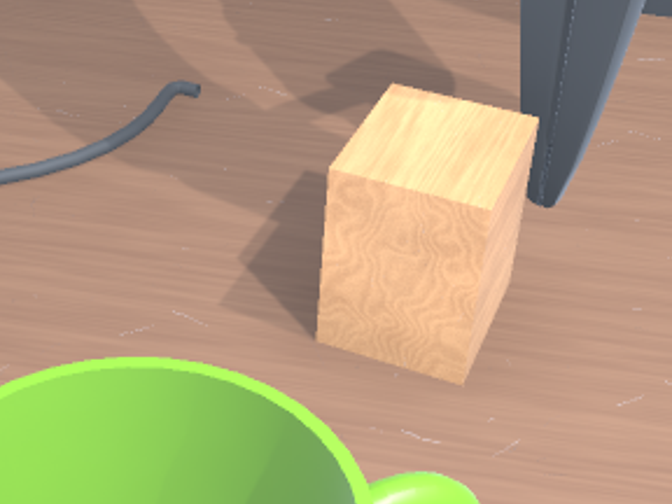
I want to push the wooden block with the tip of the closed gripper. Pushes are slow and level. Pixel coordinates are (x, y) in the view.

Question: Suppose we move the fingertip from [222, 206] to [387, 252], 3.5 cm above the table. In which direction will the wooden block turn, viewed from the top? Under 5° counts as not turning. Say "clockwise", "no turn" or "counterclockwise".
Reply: counterclockwise
